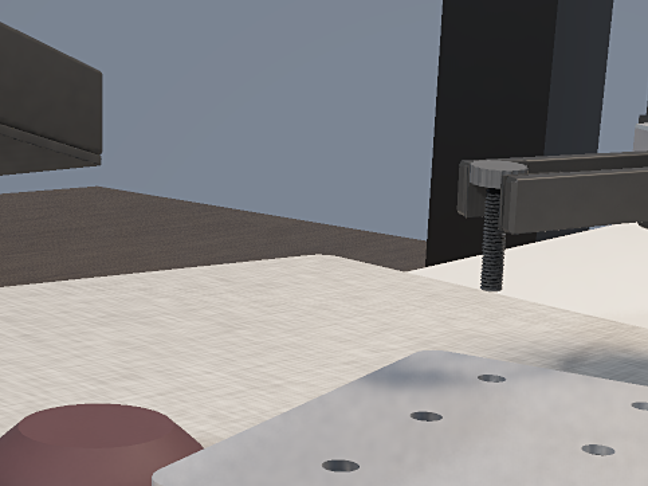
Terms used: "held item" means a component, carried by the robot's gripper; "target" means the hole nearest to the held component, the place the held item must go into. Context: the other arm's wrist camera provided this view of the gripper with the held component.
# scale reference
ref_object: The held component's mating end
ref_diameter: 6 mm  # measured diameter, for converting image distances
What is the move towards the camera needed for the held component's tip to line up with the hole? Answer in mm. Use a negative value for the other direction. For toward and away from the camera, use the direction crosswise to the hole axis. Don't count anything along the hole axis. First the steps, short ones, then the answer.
Lower end at (491, 289), hole at (491, 378)
Gap along the axis ≈ 22.7 mm
Pushed straight in, it lands at (484, 373)
Its miss has a component of 3.8 px further from the camera
Scale that way ≈ 0.97 px/mm
Offset = 3.8 / 0.97 = 3.9 mm
Final answer: 3.9
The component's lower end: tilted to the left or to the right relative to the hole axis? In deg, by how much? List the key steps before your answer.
Lower end at (491, 289)
30 mm back along its center line: (498, 172)
If it were straight, that would be at (500, 170)
The difference has a component of 1.9 px to the left
At about 4.01 px/mm, that's 1.9 / 4.01 = 0.5 mm
Its back end leans asin(0.5 / 30) = 1° that way, so its lower end points to the right
Final answer: right, 1 degree
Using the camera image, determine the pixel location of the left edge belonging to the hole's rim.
(477, 377)
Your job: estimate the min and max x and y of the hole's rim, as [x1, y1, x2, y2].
[477, 374, 506, 382]
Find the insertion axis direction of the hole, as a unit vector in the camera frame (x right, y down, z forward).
[-0.09, 0.95, 0.30]
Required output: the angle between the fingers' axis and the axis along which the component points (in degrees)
90 degrees
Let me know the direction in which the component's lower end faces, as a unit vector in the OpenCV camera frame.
[-0.07, 0.92, 0.38]
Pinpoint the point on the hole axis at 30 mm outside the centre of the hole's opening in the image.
(501, 264)
